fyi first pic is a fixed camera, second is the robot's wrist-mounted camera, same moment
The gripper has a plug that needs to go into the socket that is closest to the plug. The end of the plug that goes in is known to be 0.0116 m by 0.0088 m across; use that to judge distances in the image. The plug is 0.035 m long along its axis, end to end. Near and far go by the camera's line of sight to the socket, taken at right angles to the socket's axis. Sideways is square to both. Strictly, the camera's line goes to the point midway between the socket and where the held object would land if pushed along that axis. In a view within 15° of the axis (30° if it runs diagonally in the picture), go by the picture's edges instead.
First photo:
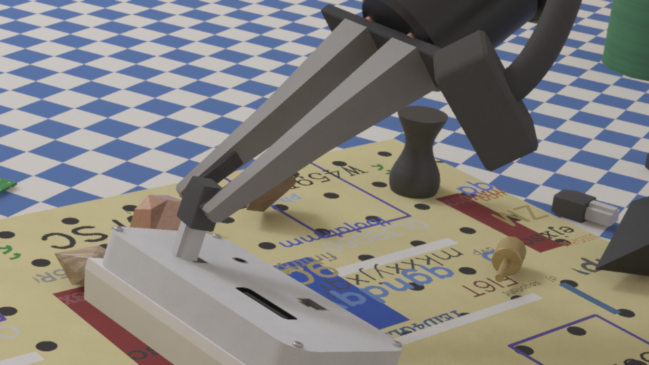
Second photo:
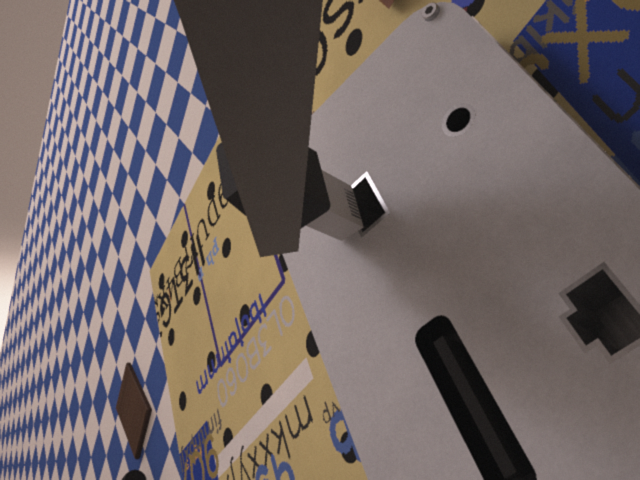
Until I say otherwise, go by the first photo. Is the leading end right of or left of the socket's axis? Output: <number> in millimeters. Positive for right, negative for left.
-4.2
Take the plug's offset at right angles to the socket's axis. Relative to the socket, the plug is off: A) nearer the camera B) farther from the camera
A
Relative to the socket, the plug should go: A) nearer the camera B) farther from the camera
B
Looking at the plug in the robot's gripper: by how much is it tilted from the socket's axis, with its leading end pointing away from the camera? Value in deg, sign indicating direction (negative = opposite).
+2
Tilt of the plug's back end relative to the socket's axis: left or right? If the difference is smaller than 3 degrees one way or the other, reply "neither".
neither
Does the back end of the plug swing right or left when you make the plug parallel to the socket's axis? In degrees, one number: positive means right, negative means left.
-1
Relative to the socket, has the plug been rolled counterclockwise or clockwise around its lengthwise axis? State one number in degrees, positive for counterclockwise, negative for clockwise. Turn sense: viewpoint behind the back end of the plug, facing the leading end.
-11
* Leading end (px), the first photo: [184, 255]
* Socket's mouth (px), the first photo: [193, 257]
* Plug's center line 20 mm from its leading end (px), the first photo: [198, 213]
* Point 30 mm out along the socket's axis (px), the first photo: [212, 193]
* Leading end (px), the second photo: [347, 213]
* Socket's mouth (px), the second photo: [364, 204]
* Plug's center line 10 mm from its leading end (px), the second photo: [319, 200]
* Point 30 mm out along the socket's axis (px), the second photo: [271, 151]
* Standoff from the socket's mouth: 0.4 mm
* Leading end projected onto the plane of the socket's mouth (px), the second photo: [348, 214]
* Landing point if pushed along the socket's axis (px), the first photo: [184, 256]
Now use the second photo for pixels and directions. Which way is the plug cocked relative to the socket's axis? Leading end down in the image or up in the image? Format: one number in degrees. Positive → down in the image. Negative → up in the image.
-1
